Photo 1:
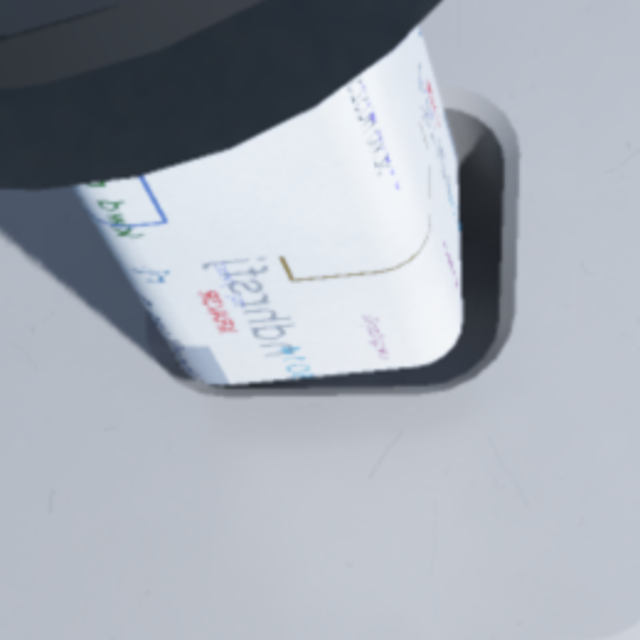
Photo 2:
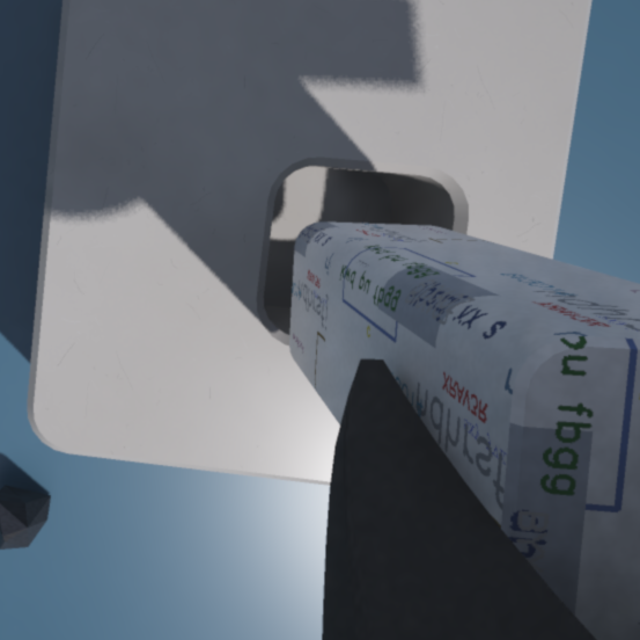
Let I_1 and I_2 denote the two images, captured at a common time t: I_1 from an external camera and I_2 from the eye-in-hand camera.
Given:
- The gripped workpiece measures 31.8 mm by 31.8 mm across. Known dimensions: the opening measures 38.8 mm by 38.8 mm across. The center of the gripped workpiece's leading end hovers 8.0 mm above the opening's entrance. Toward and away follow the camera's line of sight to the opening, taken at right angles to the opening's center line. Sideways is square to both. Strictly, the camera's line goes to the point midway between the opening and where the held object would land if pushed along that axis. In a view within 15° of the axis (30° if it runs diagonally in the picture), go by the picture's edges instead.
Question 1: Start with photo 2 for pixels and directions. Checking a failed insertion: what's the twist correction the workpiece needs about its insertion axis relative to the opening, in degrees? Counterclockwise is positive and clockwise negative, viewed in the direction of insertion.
-4°
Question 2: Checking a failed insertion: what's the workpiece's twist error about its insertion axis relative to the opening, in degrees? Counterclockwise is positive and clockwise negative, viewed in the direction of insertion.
4°
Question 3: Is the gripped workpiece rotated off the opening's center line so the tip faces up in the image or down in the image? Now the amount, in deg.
2 degrees up
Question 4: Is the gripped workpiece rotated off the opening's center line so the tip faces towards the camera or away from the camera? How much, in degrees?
2 degrees away
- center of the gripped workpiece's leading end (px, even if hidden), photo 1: [320, 252]
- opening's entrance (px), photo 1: [337, 234]
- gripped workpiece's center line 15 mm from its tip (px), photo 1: [291, 185]
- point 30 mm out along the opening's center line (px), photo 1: [295, 89]
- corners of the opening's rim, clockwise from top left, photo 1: [190, 101], [505, 97], [495, 377], [155, 382]
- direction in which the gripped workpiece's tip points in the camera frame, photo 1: [0.04, 0.48, 0.88]
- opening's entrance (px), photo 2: [360, 258]
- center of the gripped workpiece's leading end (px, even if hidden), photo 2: [370, 298]
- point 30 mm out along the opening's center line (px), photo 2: [425, 285]
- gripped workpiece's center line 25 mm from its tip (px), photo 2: [418, 331]
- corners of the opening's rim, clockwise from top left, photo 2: [281, 162], [464, 179], [440, 354], [261, 335]
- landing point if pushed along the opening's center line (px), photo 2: [355, 291]
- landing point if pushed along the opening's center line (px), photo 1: [331, 287]
